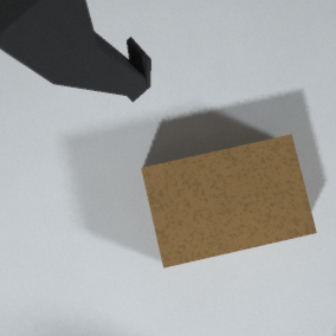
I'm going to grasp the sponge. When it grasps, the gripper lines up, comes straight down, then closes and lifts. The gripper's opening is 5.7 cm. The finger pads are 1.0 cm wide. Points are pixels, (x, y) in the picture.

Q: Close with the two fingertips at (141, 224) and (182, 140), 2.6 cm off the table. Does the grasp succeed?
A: No.
